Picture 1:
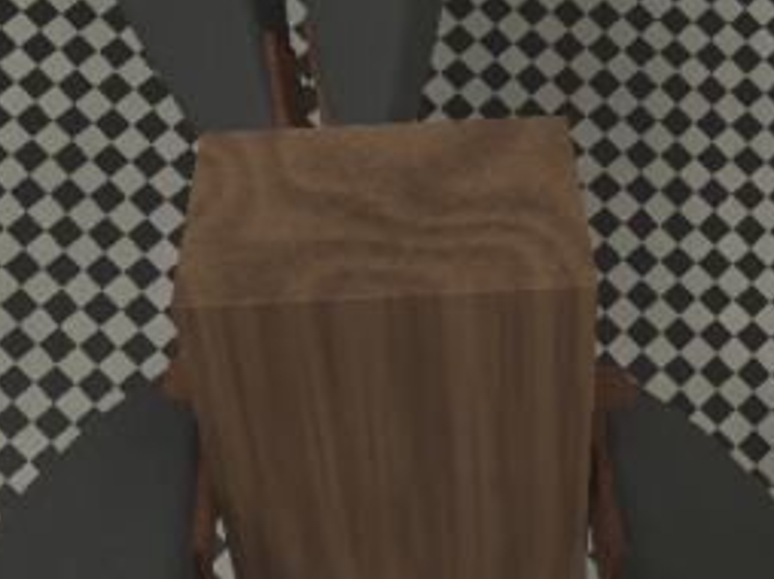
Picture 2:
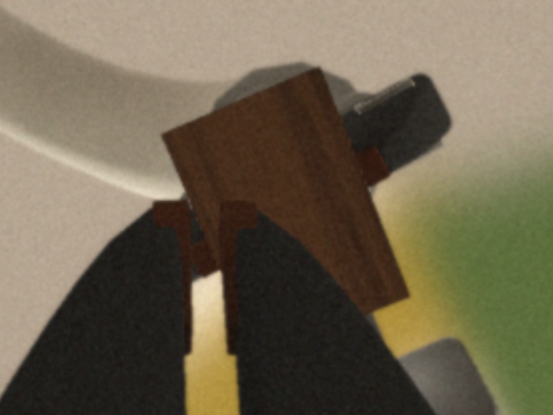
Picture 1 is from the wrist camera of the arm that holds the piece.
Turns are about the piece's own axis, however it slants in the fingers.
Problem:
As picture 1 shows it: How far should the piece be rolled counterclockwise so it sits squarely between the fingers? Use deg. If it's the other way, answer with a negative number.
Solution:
-6.6
